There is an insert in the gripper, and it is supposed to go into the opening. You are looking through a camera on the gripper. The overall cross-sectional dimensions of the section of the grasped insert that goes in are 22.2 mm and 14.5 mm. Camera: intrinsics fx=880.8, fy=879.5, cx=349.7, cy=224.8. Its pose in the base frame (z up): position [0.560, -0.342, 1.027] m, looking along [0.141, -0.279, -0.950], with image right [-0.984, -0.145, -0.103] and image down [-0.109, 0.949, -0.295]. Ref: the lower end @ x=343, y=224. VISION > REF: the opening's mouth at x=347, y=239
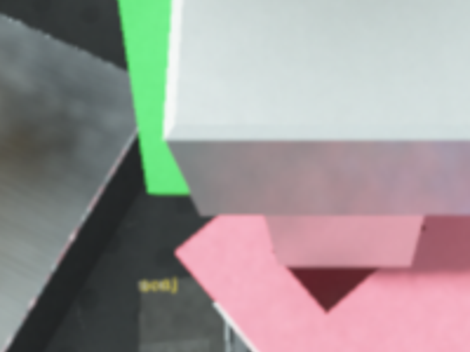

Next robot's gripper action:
Tilt the insert's upper end 6 deg left, pivoting on its lower end. Twist it 40 deg counterclockwise, as seen from its upper end. Then push it straight in.
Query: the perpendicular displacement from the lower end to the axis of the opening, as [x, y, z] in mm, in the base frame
[0.3, 0.0, 0.0]
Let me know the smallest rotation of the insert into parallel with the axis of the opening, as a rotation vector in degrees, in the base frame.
[-2, 6, 0]
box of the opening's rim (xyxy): [270, 167, 426, 314]
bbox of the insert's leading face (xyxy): [277, 184, 410, 266]
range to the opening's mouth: 15.8 cm
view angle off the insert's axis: 18 deg
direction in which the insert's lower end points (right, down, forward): [-0.01, 0.31, 0.95]
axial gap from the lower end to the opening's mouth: 9.1 mm
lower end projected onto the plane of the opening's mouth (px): x=349, y=239
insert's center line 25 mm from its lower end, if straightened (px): x=324, y=173
